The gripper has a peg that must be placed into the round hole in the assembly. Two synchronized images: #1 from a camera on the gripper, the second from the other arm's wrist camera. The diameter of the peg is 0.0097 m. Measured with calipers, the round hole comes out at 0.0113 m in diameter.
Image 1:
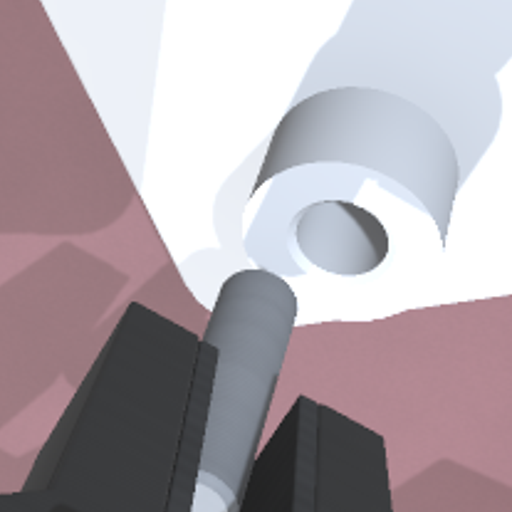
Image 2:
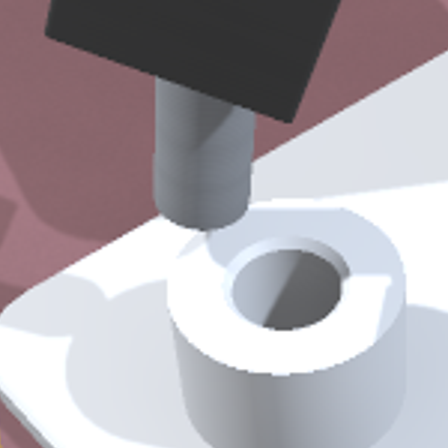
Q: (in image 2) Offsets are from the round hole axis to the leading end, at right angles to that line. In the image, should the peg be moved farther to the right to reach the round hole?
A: Yes

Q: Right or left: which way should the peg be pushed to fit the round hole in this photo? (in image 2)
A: It should be pushed to the right.

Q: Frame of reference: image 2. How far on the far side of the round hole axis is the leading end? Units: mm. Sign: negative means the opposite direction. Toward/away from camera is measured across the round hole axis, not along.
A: +7.4

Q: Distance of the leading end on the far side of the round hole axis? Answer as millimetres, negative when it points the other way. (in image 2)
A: +7.4

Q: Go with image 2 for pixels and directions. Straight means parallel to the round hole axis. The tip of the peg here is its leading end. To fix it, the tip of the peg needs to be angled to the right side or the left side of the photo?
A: It needs to be angled to the right side.

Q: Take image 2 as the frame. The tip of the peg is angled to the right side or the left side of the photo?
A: It is angled to the left side.
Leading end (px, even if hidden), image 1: [259, 298]
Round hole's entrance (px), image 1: [340, 244]
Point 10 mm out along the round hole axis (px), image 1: [324, 298]
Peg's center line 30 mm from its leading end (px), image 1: [206, 459]
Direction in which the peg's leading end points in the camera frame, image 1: [0.21, -0.55, 0.81]
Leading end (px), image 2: [201, 203]
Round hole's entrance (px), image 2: [286, 282]
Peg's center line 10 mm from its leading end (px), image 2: [204, 128]
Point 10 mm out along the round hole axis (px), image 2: [280, 210]
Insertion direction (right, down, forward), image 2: [0.04, 0.66, 0.75]
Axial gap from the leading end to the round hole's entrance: 5.0 mm
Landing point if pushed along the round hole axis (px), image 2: [206, 238]
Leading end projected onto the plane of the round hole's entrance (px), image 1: [268, 272]

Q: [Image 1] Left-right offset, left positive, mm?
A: 7.3 mm

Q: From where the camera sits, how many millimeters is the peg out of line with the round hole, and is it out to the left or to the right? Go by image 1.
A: 7.3 mm, to the left

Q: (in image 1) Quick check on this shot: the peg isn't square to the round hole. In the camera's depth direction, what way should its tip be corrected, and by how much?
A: Toward the camera, 7°
